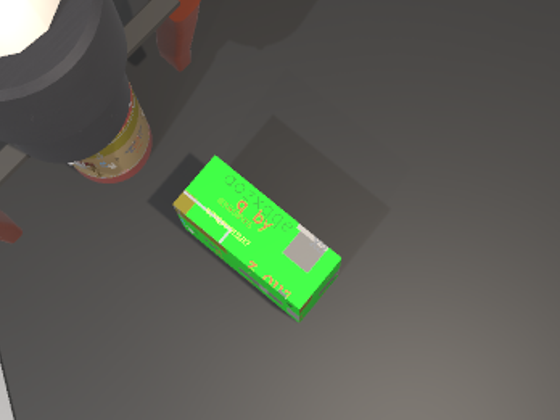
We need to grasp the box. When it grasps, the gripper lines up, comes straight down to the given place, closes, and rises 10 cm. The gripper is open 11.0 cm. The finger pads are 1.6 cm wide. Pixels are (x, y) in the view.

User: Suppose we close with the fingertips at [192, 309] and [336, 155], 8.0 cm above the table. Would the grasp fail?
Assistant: Yes
